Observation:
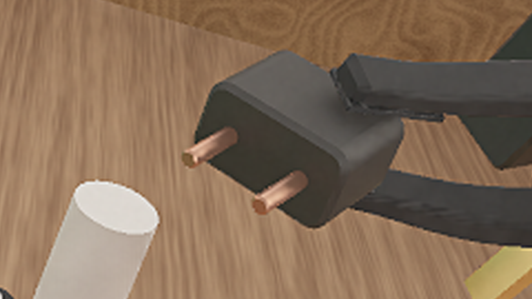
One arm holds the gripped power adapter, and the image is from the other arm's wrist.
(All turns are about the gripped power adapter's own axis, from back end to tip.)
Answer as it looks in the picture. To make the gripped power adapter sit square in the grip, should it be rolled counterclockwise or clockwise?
clockwise
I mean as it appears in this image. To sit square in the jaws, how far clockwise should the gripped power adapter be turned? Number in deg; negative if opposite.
+15.8
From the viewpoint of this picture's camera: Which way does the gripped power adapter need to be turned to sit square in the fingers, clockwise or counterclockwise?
clockwise
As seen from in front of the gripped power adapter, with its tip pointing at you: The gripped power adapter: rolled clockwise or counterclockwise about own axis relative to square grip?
counterclockwise
